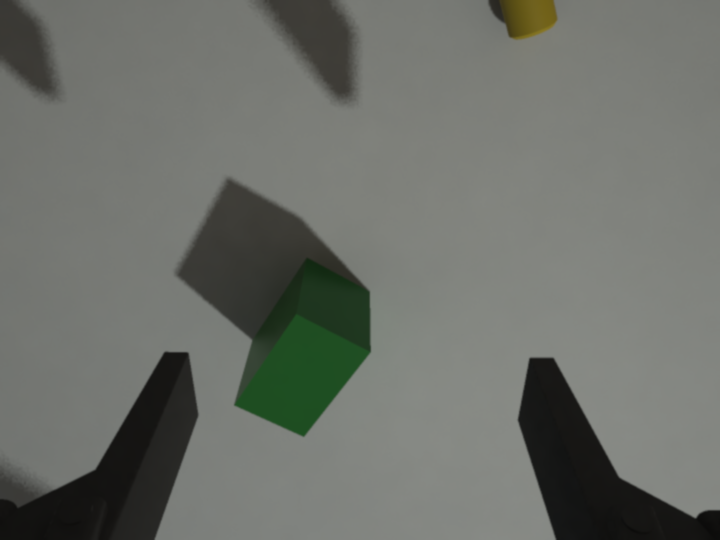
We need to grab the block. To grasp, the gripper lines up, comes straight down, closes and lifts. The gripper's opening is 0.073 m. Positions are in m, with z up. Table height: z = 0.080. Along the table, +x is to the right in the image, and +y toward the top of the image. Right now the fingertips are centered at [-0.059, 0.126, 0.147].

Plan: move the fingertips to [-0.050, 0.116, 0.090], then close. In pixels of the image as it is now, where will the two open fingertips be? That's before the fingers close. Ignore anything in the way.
[271, 293] and [503, 296]

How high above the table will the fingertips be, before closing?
0.010 m

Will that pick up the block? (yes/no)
no

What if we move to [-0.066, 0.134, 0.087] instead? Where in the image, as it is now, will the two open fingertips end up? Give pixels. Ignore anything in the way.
[214, 236] and [454, 239]

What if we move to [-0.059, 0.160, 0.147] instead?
[170, 250] and [546, 256]
